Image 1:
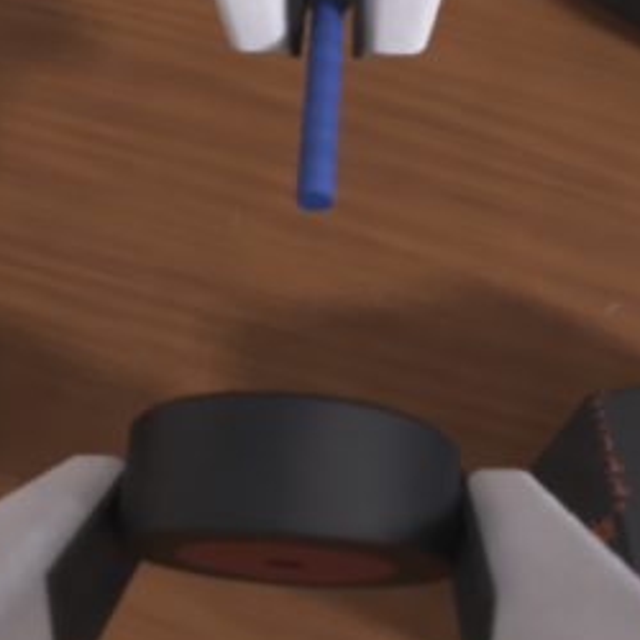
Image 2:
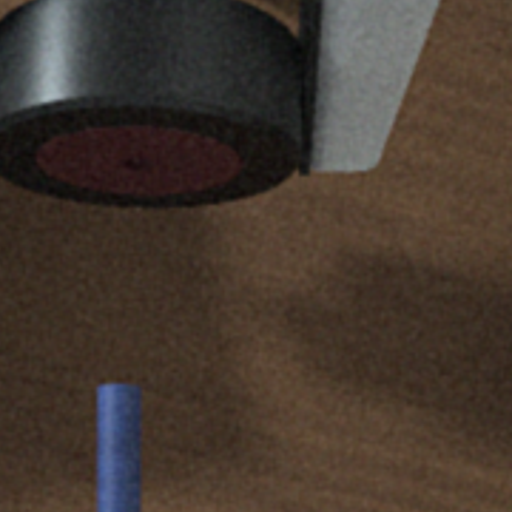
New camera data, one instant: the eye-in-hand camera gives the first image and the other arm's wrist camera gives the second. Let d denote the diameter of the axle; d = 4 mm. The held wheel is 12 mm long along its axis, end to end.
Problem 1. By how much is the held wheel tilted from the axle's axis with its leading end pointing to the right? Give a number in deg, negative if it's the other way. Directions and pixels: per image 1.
1

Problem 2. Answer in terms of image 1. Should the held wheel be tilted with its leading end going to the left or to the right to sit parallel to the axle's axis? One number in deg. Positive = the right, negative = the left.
-1

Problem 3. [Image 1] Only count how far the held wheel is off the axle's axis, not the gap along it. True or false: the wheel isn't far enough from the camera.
False

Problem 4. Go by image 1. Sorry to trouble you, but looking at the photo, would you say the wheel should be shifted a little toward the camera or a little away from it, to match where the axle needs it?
toward

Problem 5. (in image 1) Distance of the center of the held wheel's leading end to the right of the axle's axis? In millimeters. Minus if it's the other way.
-0.5

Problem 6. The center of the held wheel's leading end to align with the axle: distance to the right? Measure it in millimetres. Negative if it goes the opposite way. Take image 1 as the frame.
0.5
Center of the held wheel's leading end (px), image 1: x=294, y=444
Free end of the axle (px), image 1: x=314, y=202
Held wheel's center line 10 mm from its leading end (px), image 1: x=287, y=539
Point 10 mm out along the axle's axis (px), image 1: x=309, y=287
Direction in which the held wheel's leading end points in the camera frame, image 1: [0.05, -0.92, 0.39]
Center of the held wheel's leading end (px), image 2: x=138, y=164
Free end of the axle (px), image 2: x=119, y=387
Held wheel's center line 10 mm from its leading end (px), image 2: x=142, y=77
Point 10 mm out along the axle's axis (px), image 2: x=121, y=282
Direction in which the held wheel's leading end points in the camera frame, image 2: [-0.03, 1.00, -0.06]
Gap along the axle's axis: 24.4 mm
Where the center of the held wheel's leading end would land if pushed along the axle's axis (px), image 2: x=136, y=396
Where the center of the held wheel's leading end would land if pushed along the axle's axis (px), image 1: x=307, y=234
